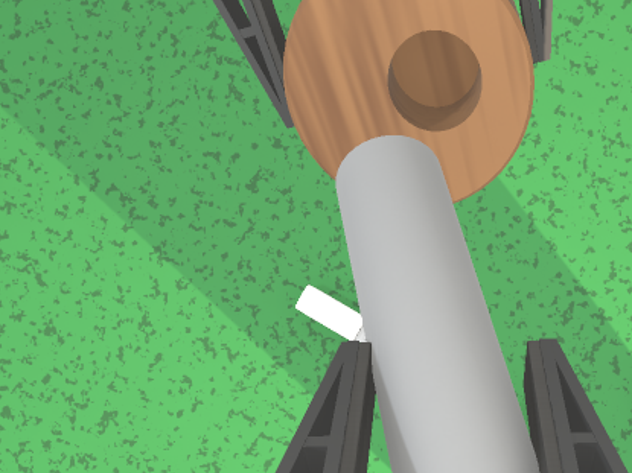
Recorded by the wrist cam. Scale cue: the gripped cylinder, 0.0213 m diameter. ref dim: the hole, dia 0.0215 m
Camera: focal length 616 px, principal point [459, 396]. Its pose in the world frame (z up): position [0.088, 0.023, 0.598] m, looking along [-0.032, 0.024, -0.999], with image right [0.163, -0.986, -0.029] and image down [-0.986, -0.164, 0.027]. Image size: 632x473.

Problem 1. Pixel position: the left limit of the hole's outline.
[387, 76]
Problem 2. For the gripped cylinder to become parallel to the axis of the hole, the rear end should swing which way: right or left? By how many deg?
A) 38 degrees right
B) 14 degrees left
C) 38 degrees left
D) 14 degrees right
B
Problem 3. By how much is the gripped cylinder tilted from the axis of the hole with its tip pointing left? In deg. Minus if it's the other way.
14
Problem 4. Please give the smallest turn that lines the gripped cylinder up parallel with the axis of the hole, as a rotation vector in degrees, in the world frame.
[-12, 14, -8]
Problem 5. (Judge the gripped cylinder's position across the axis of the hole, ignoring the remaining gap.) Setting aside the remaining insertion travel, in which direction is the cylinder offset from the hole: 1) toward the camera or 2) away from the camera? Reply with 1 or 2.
2
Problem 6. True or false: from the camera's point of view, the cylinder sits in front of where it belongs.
False
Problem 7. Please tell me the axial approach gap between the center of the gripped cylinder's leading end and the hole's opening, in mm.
31.7
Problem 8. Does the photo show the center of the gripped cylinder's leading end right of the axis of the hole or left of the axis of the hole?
left
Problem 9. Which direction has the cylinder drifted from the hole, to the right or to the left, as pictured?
It has drifted to the left.
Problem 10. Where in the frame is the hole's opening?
[435, 83]
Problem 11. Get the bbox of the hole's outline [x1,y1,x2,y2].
[387, 30, 482, 131]
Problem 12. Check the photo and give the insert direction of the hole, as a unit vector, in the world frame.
[0.66, 0.15, -0.73]
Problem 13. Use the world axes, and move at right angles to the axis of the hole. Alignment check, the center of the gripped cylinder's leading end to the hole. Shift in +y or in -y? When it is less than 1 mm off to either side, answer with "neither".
-y
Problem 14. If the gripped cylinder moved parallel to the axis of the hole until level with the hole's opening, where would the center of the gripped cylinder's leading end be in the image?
[397, 122]
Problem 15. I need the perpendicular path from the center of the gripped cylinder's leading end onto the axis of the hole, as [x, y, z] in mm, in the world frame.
[7.8, -8.0, 5.4]
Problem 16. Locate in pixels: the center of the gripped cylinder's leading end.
[389, 182]
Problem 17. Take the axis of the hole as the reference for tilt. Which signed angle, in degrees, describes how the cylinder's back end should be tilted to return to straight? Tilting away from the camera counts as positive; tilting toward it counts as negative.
-14°
